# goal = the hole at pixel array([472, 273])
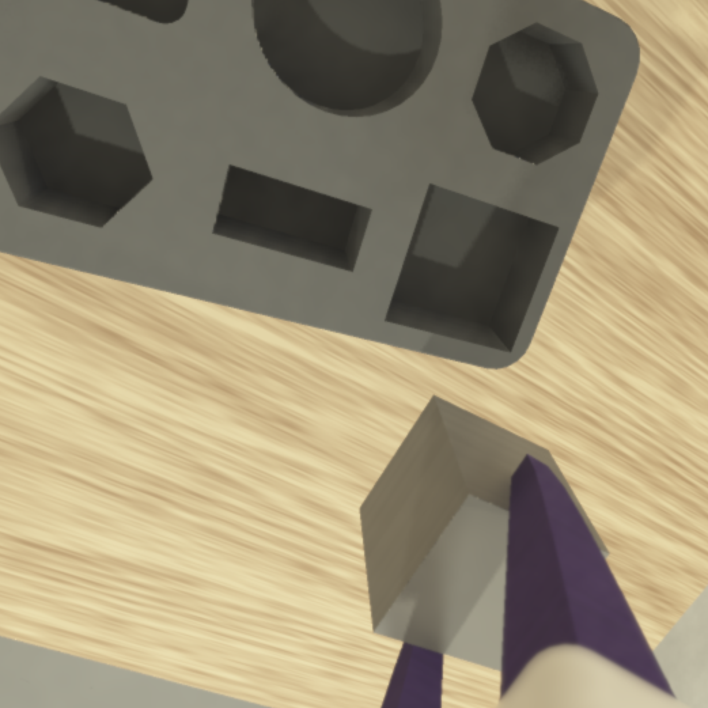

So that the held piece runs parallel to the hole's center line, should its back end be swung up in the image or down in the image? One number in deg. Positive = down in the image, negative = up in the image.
-1
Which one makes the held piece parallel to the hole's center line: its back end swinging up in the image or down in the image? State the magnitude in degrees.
1° up
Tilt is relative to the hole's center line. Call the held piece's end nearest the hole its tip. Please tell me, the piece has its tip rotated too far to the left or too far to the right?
Too far to the right.
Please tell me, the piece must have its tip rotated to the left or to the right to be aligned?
To the left.
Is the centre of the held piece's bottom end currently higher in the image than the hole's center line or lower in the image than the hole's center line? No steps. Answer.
lower
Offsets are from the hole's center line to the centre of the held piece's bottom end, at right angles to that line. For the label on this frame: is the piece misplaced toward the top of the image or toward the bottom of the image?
Bottom
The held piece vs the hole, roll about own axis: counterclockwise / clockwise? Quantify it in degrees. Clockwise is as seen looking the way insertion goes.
13° clockwise
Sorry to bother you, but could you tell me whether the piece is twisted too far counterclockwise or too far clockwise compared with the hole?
Clockwise
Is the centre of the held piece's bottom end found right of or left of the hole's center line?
left
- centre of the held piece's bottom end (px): [455, 478]
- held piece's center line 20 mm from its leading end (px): [472, 528]
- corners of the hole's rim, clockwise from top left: [429, 183], [559, 227], [510, 352], [384, 320]
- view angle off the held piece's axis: 35°
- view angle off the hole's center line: 22°
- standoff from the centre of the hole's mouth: 42.6 mm
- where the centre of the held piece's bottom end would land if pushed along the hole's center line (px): [422, 401]
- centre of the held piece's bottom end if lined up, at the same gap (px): [520, 325]
